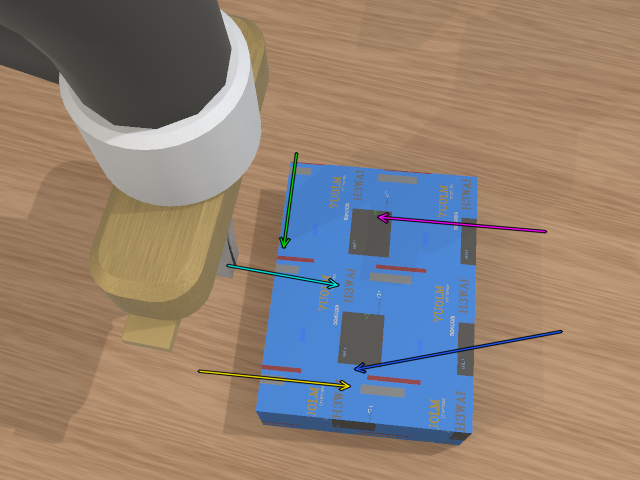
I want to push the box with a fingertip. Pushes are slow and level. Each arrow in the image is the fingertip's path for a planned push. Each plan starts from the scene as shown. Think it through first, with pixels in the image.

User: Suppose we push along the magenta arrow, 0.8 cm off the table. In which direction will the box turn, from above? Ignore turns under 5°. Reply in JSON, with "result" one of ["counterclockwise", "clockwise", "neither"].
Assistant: Center of mass: (372, 299)
Path: (545, 231) to (379, 217)
Looking along the push, its line passes 5.1 cm right of the center of mass.
Pushing on the right turns it counterclockwise.
Answer: {"result": "counterclockwise"}

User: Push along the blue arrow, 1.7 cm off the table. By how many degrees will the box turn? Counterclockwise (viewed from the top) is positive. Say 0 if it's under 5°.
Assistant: Center of mass: (372, 299)
Path: (561, 331) to (356, 369)
Looking along the push, its line passes 3.3 cm left of the center of mass.
Pushing on the left turns it clockwise.
Answer: -35
